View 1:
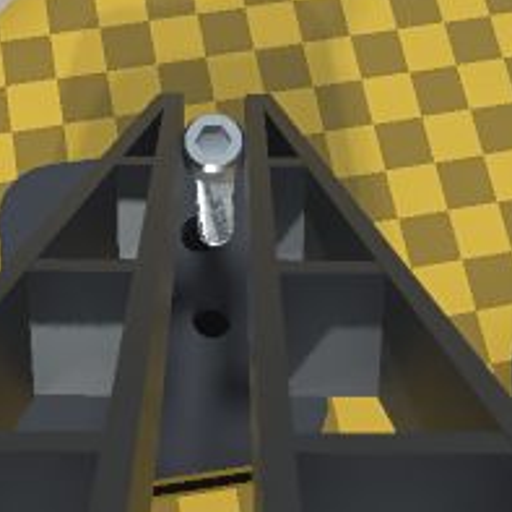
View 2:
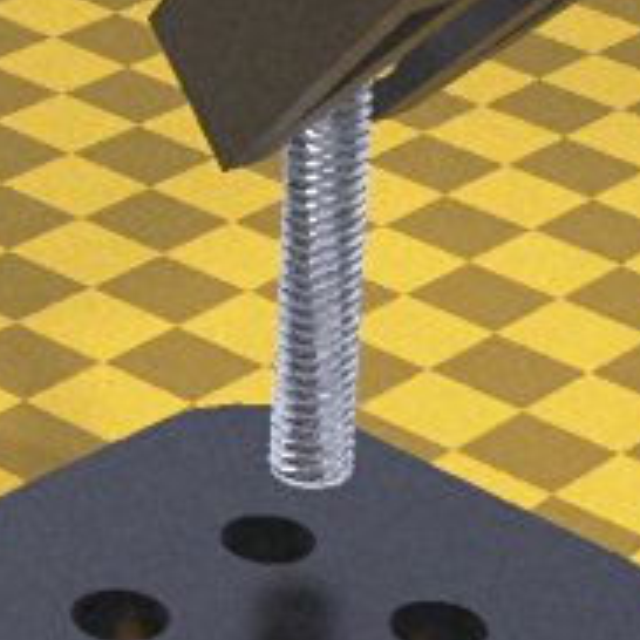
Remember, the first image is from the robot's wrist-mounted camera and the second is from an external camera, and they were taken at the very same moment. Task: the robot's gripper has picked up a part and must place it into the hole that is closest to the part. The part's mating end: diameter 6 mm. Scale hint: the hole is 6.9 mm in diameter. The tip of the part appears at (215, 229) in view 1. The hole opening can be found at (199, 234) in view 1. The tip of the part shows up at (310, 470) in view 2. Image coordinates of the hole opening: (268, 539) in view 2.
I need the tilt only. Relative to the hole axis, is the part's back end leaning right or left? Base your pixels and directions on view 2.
left
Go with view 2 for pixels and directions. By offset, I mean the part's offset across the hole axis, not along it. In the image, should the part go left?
Yes
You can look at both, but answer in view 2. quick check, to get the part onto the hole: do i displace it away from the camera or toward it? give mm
toward the camera, 1.1 mm
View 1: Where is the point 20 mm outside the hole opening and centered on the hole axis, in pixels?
(203, 193)
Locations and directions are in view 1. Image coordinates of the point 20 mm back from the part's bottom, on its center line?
(214, 186)
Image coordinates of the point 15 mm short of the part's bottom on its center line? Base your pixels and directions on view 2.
(319, 283)
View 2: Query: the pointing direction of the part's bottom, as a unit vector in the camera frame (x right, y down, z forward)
[-0.02, 0.91, 0.41]
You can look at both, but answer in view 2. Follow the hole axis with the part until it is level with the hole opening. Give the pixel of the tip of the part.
(304, 535)
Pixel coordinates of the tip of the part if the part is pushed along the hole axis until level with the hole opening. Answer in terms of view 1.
(214, 239)
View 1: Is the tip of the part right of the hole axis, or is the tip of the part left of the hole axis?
right
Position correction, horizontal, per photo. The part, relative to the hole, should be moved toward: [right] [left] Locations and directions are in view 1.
Left
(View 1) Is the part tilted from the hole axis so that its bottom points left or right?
right
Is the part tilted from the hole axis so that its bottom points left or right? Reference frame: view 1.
right
